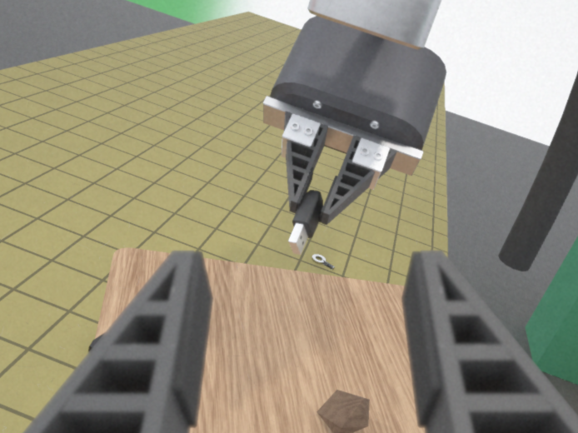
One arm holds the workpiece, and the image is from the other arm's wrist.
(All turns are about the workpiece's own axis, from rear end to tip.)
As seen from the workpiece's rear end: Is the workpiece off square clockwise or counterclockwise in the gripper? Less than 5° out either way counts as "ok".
clockwise

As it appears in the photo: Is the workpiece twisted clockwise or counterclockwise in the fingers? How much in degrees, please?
19° counterclockwise

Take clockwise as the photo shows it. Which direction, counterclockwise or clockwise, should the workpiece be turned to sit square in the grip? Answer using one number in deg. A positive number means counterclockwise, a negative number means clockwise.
-19

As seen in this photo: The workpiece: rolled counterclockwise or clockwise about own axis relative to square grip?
counterclockwise
